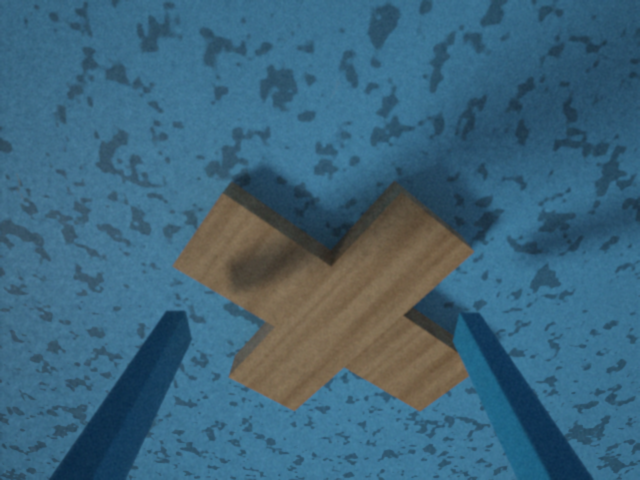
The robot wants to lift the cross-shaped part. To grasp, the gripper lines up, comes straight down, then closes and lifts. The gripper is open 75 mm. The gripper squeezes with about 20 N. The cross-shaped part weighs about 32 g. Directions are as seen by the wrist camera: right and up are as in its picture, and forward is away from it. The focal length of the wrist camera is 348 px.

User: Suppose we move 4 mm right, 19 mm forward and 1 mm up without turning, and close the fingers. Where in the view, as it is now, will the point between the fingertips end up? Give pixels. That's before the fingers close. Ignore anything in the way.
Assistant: [334, 308]

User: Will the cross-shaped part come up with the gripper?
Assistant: Yes.
